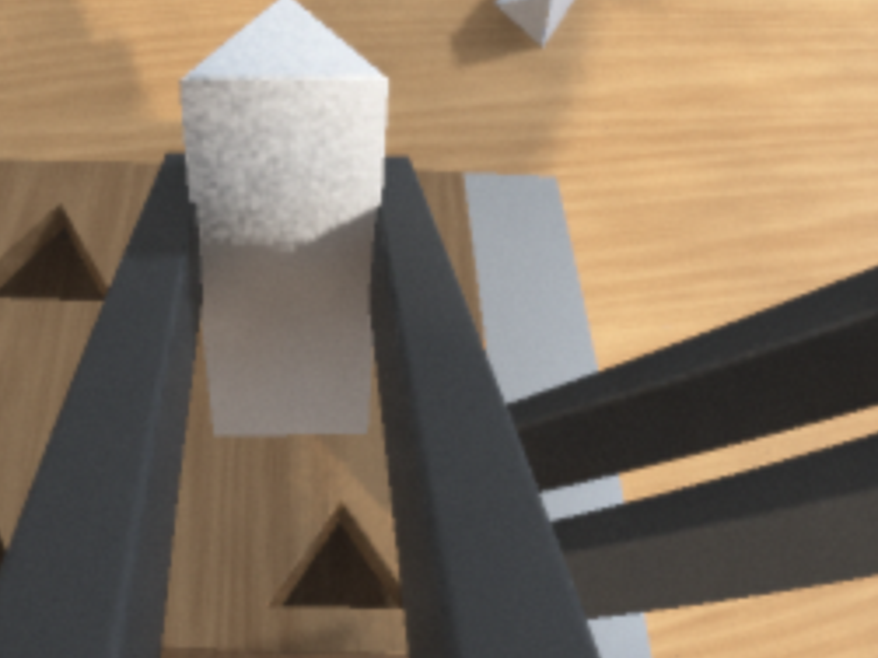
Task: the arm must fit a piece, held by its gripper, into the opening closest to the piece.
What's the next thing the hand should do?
Swing the piece's back end 3° nearer to the camera, pivoting on its lower end. Move the piece 9.3 mm to the right and 10.2 mm nearer to the camera. Then slide it straight in.
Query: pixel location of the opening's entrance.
(341, 569)
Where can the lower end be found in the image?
(290, 402)
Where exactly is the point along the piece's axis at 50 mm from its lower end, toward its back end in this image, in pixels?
(285, 128)
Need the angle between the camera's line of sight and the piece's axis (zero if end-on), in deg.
40°
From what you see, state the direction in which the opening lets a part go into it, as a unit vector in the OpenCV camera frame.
[-0.06, 0.70, 0.71]
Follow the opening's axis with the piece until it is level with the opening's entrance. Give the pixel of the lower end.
(289, 516)
